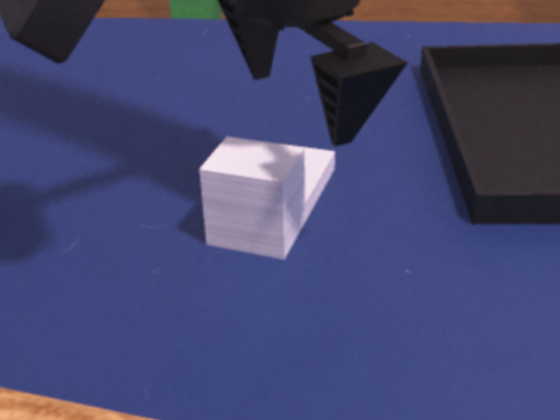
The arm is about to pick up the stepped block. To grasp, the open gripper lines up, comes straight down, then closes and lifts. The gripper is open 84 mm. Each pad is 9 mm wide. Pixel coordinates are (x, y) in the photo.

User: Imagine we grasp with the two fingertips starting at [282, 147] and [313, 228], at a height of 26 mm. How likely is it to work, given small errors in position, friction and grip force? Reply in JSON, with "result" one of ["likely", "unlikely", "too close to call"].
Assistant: {"result": "too close to call"}
